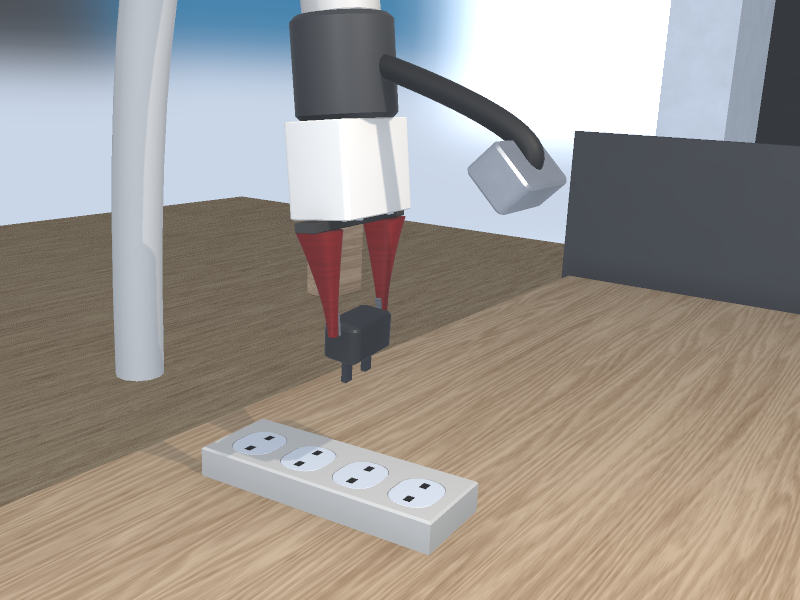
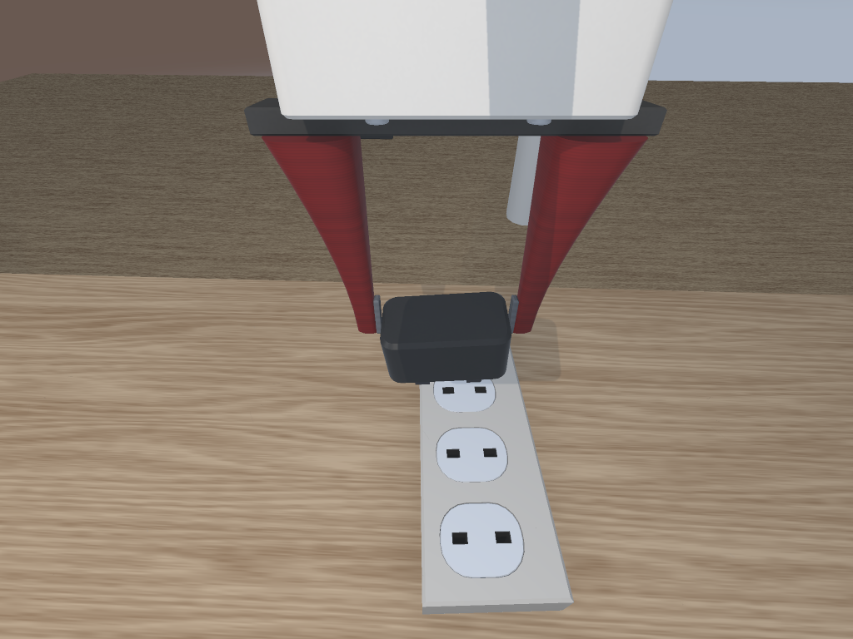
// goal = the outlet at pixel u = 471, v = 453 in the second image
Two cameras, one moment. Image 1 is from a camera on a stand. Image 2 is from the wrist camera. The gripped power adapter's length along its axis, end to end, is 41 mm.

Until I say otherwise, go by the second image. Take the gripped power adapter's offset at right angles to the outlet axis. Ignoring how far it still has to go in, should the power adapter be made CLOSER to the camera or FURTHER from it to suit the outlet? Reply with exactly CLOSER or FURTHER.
FURTHER

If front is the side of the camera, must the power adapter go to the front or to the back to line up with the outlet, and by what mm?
To the back, 8.7 mm.

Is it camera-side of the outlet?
Yes.

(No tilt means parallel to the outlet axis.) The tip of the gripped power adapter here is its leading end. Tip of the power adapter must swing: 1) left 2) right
1

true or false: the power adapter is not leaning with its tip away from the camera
false

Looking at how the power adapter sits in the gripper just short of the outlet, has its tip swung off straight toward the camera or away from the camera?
Its tip has swung 5° away from the camera.

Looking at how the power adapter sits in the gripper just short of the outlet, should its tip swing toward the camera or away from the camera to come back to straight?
Its tip should swing 5° toward the camera.

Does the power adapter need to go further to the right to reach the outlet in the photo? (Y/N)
Y
